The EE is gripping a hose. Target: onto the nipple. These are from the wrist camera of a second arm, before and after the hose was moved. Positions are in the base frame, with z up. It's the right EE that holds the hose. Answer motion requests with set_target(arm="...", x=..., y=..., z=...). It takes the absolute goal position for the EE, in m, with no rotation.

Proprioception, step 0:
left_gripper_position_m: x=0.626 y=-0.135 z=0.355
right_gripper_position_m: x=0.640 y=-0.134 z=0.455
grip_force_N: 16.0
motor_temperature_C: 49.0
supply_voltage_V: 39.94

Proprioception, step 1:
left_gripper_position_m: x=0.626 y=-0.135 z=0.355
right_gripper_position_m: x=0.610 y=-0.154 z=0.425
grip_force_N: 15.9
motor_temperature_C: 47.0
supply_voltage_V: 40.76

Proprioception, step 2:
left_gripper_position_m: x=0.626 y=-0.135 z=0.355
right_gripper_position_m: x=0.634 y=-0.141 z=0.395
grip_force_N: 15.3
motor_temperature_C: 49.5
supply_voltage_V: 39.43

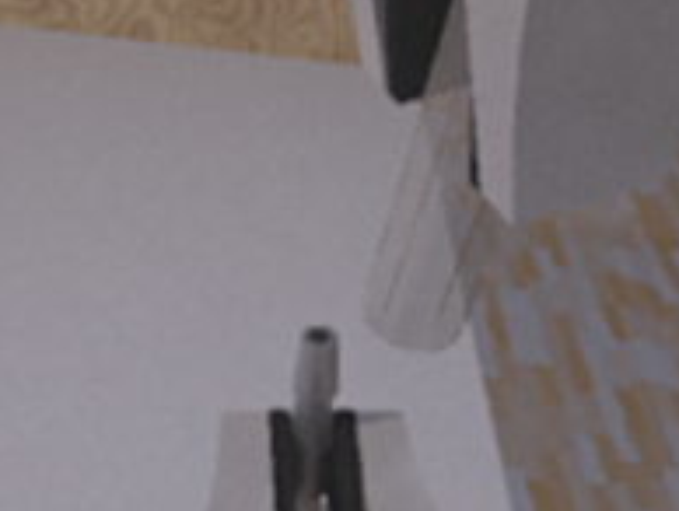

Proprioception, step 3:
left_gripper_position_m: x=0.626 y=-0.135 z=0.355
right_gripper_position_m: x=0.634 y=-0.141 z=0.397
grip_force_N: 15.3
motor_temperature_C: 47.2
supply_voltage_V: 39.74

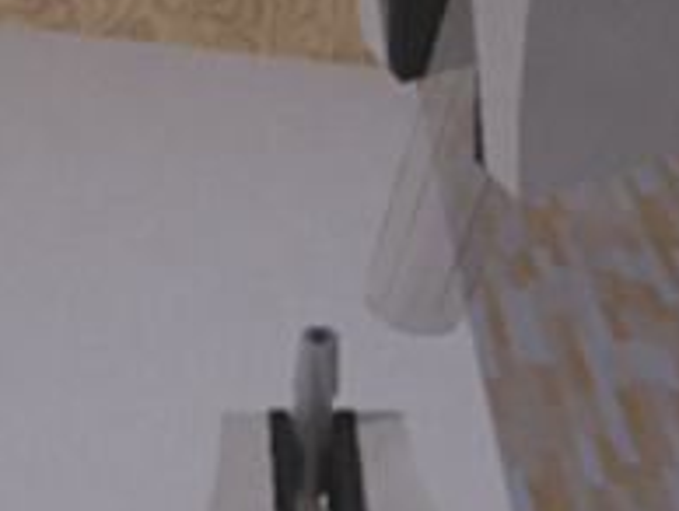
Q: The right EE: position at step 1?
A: x=0.610 y=-0.154 z=0.425
